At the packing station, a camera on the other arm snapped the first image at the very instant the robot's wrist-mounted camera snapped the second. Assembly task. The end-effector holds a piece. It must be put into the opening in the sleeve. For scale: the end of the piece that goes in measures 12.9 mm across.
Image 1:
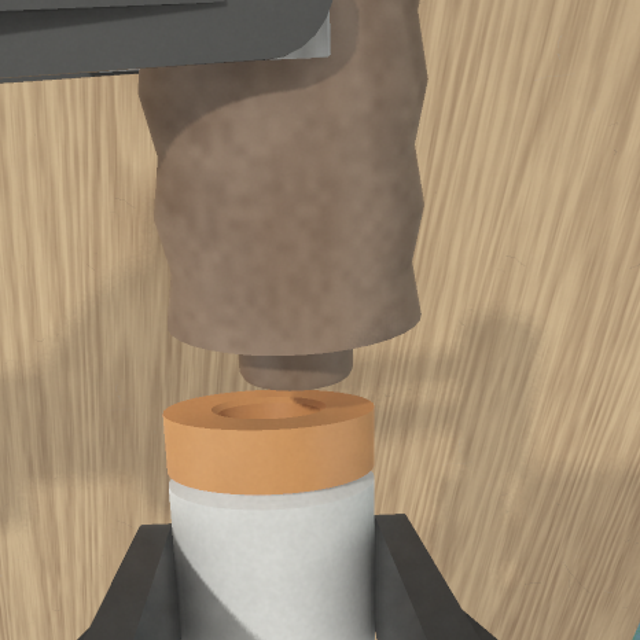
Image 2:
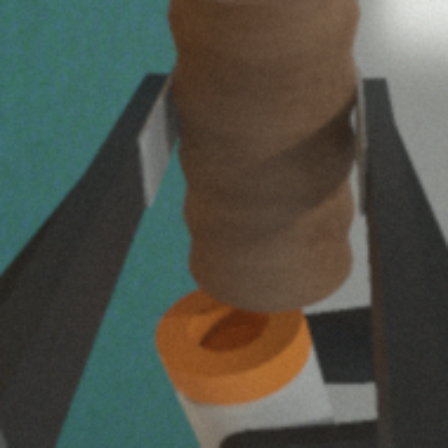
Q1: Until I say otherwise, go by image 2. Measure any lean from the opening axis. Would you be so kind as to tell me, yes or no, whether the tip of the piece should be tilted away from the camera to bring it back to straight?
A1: No
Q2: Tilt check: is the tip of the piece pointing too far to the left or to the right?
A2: left
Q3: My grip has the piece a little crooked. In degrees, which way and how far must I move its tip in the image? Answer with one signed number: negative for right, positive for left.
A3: -10.0°
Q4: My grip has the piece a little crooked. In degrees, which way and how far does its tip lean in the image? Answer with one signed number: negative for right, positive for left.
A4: 10.0°
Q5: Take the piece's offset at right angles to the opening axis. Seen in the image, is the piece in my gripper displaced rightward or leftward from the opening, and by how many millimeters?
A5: Rightward, 9.3 mm
